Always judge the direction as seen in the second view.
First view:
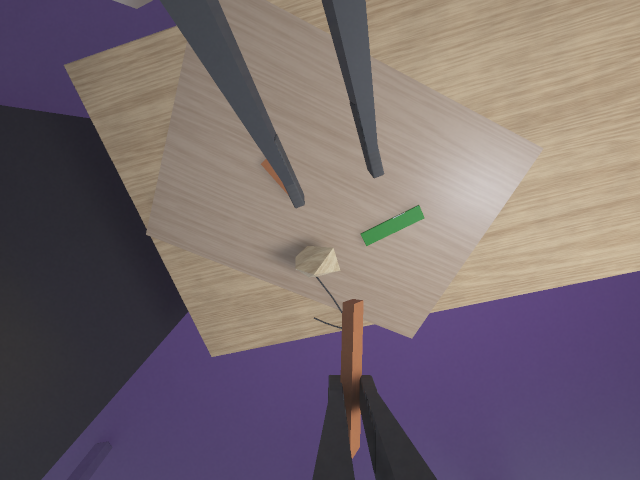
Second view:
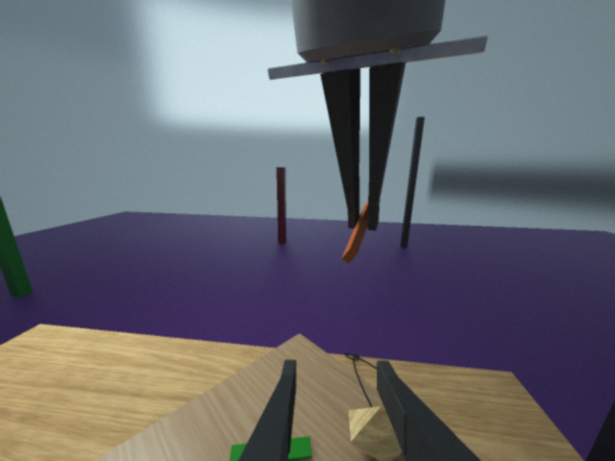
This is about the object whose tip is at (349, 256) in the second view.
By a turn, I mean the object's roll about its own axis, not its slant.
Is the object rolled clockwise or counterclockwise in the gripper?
clockwise
